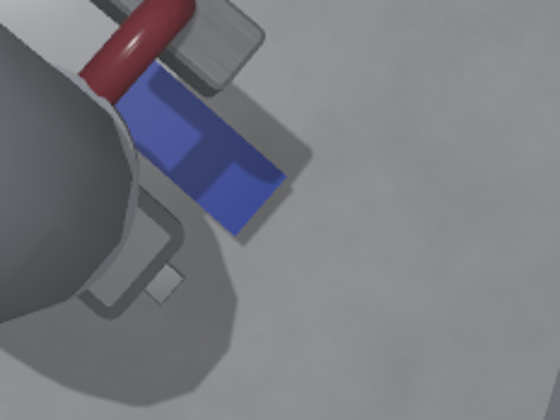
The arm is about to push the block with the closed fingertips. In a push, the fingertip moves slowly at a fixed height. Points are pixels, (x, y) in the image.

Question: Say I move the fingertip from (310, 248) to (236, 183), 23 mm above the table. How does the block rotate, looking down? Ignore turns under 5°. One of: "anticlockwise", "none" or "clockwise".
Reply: none
